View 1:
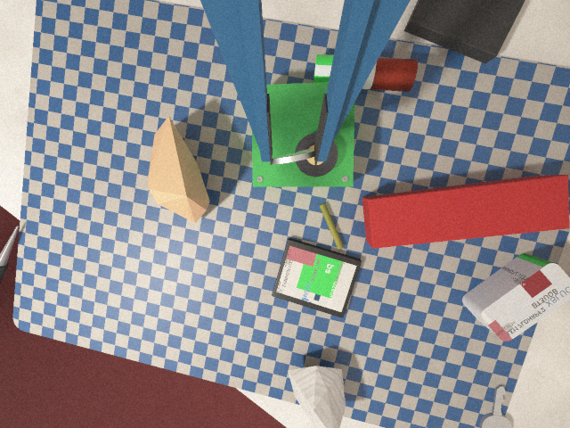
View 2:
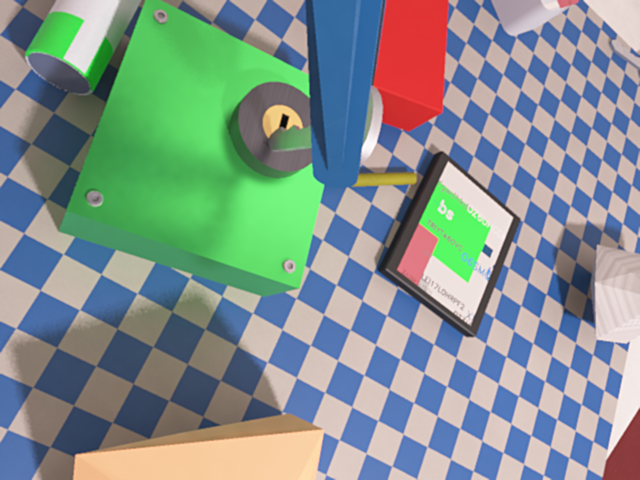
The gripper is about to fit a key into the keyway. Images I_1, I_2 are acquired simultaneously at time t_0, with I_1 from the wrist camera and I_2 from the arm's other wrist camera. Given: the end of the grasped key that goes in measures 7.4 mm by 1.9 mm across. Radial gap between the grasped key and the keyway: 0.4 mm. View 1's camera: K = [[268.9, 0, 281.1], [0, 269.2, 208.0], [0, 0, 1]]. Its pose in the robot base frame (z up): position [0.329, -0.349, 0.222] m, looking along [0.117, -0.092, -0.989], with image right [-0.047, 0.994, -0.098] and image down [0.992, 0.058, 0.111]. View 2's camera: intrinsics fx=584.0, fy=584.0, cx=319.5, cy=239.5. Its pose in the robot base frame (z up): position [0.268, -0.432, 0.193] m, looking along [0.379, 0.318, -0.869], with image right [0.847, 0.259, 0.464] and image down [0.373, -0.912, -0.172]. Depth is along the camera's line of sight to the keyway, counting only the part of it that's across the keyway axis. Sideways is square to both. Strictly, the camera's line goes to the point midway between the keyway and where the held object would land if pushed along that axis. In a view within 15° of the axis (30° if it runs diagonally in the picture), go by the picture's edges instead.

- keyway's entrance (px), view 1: x=316, y=155
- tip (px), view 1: x=306, y=150
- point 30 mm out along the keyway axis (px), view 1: x=317, y=150
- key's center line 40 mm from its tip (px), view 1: x=292, y=157
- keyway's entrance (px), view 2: x=283, y=126
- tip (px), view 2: x=271, y=140
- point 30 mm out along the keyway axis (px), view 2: x=329, y=87
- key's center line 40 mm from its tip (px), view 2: x=352, y=126
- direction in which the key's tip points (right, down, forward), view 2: [-0.57, -0.06, 0.82]
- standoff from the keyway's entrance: 1.0 mm
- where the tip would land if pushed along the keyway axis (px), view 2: x=270, y=141
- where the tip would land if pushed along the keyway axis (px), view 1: x=306, y=151
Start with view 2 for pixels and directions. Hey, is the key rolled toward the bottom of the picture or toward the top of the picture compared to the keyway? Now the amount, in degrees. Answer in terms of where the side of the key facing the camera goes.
down, 9°
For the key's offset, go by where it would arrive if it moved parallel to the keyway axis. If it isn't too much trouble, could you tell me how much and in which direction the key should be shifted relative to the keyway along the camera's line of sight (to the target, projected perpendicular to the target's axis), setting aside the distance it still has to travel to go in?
6.9 mm away from the camera
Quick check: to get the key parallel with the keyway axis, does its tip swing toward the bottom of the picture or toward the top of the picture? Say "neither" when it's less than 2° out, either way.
down
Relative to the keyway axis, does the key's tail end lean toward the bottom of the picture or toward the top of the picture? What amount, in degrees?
down, 14°
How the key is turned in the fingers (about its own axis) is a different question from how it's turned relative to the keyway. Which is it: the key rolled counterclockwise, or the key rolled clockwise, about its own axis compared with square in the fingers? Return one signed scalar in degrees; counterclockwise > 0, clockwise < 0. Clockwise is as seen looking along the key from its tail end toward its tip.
11
